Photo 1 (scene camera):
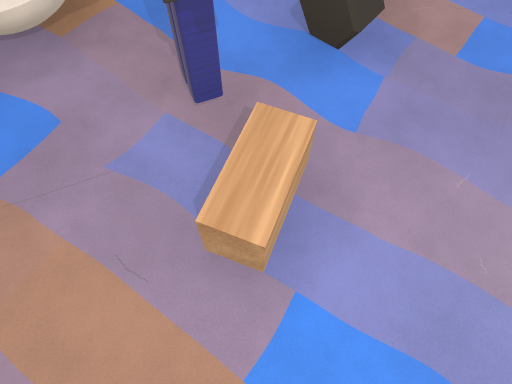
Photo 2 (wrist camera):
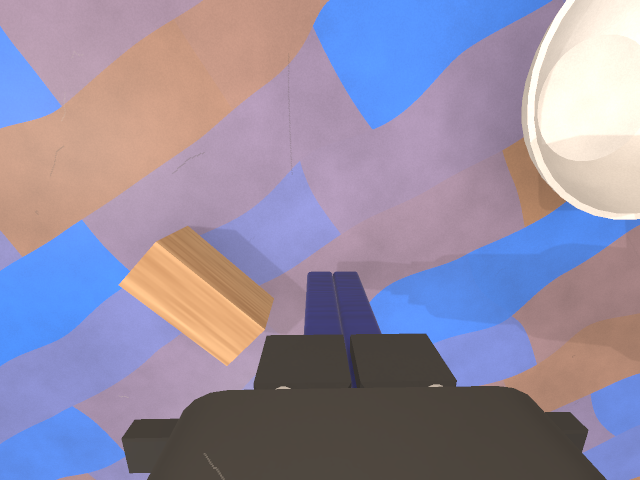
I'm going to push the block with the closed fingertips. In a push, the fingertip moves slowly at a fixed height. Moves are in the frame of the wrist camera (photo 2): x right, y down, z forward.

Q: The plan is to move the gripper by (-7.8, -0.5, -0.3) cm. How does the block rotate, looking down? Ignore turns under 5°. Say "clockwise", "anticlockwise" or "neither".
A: anticlockwise
